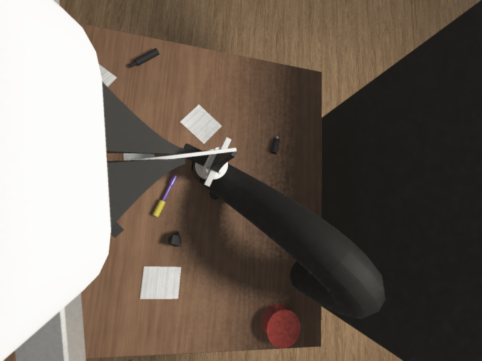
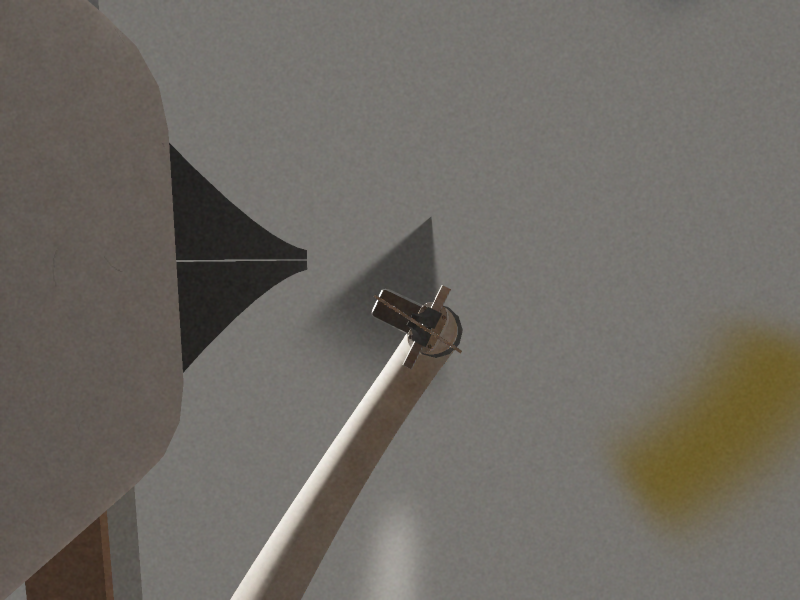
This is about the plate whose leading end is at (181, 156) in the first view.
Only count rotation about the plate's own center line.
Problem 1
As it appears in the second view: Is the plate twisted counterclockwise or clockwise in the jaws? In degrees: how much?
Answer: clockwise, 7 deg
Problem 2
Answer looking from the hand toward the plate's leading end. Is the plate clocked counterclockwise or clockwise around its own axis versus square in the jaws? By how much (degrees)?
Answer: counterclockwise, 7 deg
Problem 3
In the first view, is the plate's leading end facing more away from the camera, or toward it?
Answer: away
